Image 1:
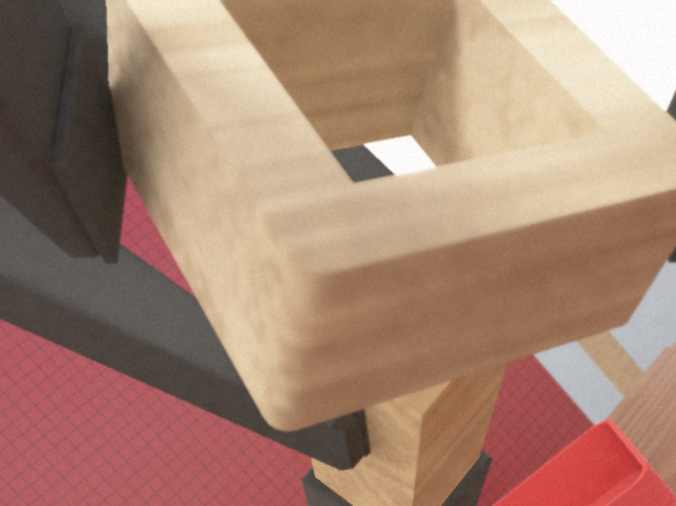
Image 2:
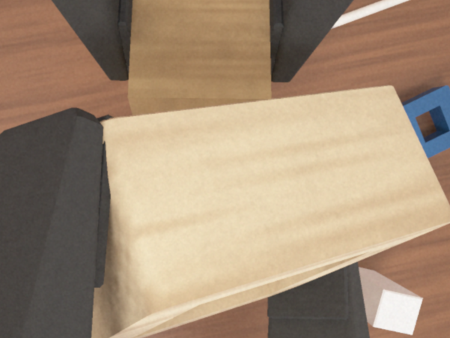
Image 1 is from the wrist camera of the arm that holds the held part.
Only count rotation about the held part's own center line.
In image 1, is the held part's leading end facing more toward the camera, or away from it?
away
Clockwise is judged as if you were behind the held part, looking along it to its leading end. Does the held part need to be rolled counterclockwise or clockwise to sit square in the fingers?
clockwise
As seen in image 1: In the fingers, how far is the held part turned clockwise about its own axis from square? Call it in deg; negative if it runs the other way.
-30
